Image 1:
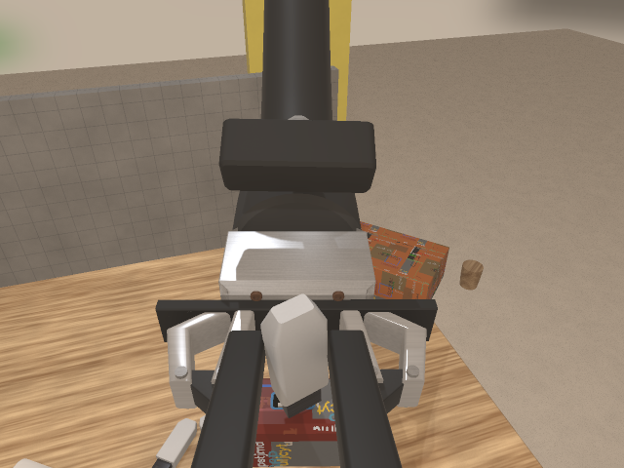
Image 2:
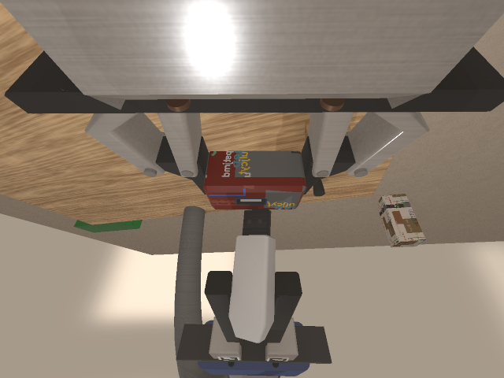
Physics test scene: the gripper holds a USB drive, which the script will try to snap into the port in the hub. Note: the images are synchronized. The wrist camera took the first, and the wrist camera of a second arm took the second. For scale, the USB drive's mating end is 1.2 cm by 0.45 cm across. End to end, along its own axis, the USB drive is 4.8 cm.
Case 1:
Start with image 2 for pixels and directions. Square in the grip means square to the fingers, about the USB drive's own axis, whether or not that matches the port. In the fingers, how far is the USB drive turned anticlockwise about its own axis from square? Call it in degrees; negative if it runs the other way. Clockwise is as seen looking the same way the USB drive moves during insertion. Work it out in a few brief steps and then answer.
Across its tip, its midline runs from (246, 211) to (269, 209)
Square in the fingers, that would run from (244, 209) to (270, 211)
So it's rolled about 28° anticlockwise
Answer: 28

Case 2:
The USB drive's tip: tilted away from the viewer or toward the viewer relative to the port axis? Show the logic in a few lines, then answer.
If it were straight, the USB drive would be seen about 66° from end-on
It's seen about 74° from end-on
Its rear end leans 74 - 66 = 8° away from the viewer, so its tip points toward the viewer
Answer: toward

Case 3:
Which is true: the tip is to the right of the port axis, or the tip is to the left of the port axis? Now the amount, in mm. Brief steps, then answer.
Tip at (257, 210), port at (250, 201)
Gap along the axis ≈ 2.8 mm
Pushed straight in, it lands at (257, 205)
Its miss has a component of 6.5 px to the right
Scale that way ≈ 2.16 px/mm
Offset = 6.5 / 2.16 = 3.0 mm
Answer: right, 3.0 mm

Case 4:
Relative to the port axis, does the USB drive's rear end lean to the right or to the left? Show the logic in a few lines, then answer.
Tip at (257, 210)
30 mm back along its center line: (253, 282)
If it were straight, that would be at (258, 282)
The difference has a component of 4.7 px to the left
At about 2.55 px/mm, that's 4.7 / 2.55 = 1.8 mm
Its rear end leans asin(1.8 / 30) = 3° that way, so its tip points to the right
Answer: left

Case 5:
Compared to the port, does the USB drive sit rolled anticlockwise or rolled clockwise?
anticlockwise

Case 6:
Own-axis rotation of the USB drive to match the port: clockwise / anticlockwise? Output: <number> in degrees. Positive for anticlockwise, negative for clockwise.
-28

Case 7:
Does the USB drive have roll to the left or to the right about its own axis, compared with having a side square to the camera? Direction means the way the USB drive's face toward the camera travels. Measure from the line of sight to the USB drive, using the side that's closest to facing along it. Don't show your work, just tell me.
left

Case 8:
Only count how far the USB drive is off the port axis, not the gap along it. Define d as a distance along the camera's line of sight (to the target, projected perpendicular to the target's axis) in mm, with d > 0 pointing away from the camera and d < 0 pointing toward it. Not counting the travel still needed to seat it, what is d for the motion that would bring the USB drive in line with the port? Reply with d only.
-3.5

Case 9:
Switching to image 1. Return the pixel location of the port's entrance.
(292, 400)

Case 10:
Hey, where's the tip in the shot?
(302, 404)

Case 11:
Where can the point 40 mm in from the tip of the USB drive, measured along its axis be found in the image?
(294, 327)

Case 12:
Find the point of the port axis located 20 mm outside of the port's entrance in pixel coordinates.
(292, 359)

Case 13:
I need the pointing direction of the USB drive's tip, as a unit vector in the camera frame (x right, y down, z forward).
[0.05, 0.73, 0.68]

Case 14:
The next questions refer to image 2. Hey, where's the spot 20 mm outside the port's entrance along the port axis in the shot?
(250, 246)

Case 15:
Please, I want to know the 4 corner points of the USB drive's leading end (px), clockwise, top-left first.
(244, 210), (267, 208), (271, 210), (248, 212)

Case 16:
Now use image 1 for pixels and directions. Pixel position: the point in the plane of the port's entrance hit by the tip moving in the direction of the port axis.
(302, 409)
